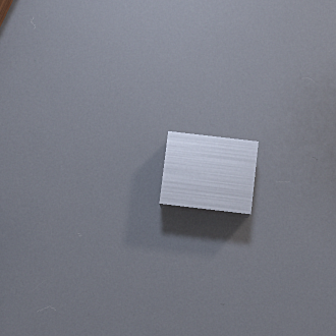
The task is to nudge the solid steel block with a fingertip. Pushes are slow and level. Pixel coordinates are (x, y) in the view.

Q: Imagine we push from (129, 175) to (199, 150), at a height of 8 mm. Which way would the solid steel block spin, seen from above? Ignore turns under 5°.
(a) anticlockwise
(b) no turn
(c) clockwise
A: c
